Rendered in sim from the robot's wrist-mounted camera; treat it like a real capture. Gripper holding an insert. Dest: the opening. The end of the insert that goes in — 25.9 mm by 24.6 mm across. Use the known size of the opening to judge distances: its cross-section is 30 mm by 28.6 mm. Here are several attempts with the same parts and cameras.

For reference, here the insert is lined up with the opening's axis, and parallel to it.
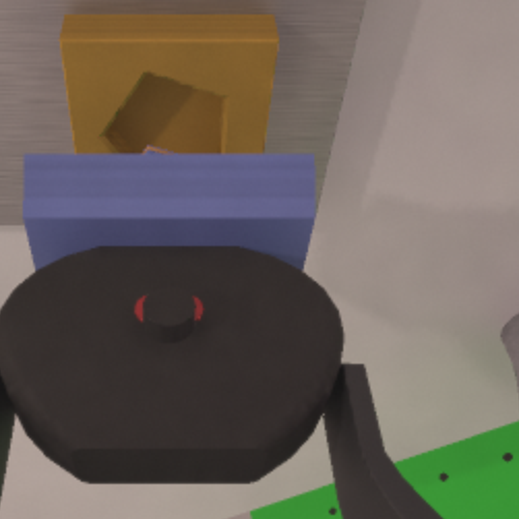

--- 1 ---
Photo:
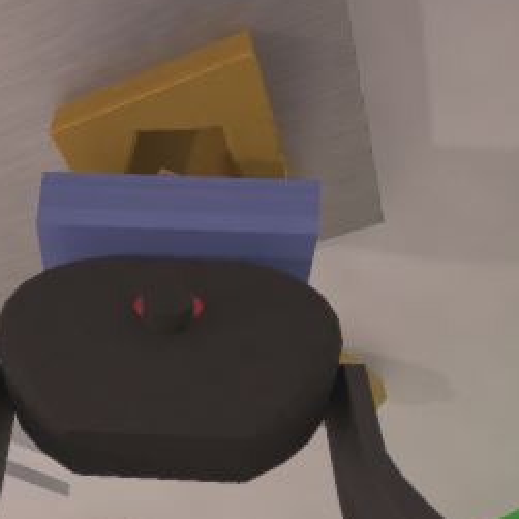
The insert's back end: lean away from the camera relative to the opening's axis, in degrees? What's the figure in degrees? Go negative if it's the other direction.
-3
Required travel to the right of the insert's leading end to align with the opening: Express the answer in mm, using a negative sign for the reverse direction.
0.2
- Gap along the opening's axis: 6.6 mm

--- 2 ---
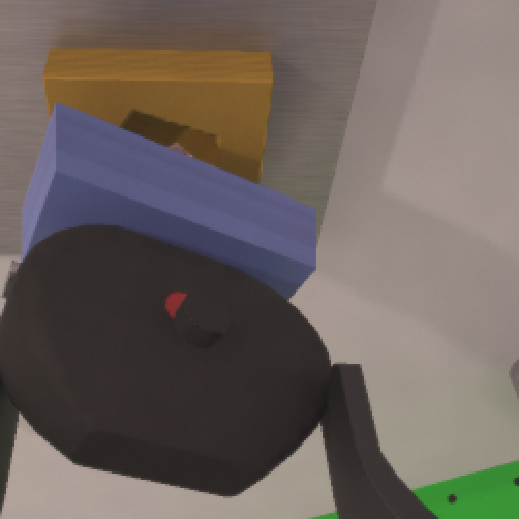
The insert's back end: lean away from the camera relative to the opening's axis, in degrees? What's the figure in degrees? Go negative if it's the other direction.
0
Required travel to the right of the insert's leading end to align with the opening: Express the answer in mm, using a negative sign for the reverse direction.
-2.4
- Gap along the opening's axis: 5.6 mm

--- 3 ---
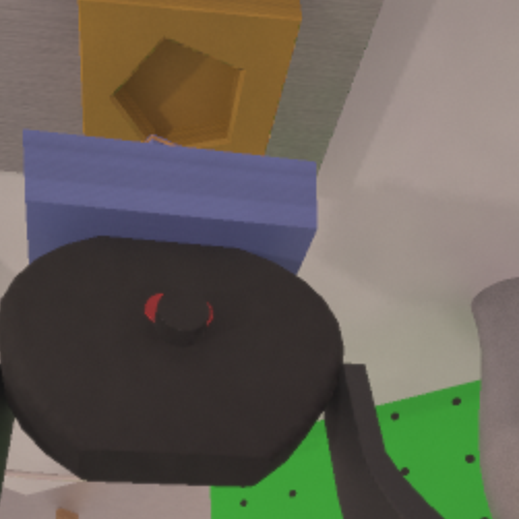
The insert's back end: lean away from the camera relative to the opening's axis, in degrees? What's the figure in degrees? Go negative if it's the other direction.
-5
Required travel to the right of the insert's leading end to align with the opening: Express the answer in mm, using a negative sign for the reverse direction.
3.6
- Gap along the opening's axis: 23.7 mm

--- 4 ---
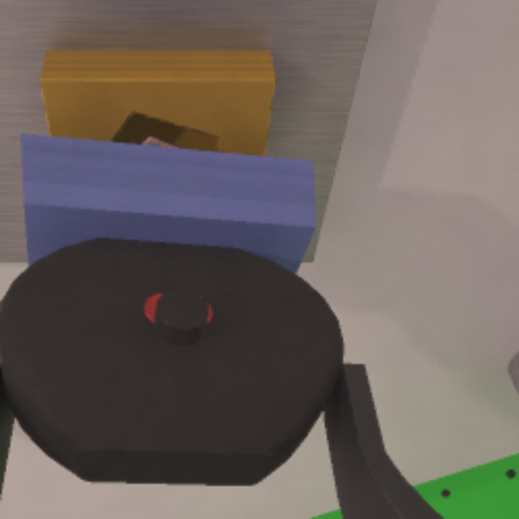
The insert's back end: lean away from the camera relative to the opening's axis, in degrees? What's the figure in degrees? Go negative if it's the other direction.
2
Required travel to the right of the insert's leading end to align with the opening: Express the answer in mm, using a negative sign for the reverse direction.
-0.6
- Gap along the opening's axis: 3.3 mm

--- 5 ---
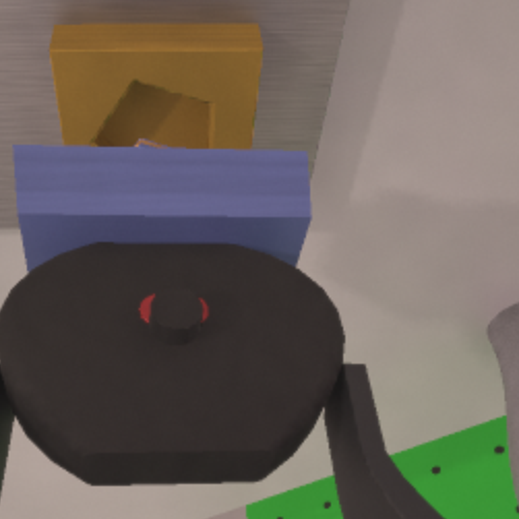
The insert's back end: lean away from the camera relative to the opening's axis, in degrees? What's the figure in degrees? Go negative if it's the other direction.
2
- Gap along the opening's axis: 20.9 mm

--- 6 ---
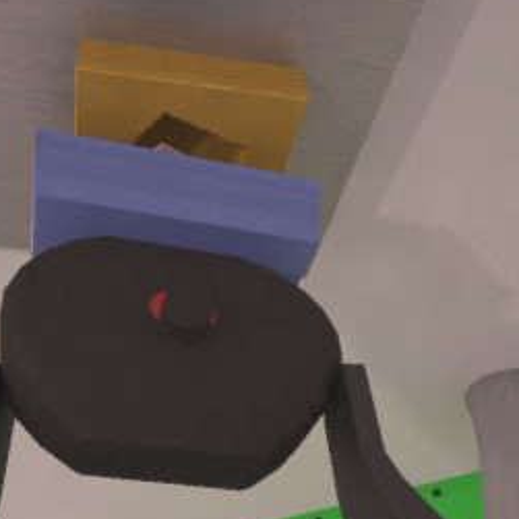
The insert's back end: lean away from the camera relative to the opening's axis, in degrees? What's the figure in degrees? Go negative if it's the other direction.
0
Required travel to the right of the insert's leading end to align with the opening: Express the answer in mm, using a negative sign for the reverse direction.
2.0
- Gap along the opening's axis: 2.4 mm

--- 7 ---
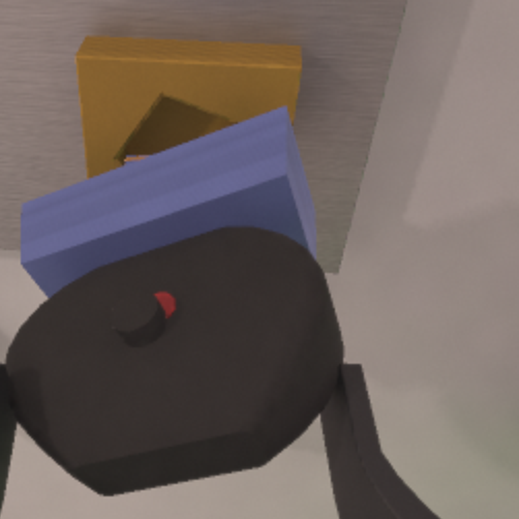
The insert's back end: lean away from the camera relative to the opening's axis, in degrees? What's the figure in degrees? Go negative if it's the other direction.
5
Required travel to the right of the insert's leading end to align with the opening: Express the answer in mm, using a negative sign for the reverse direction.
2.4
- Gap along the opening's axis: 8.3 mm
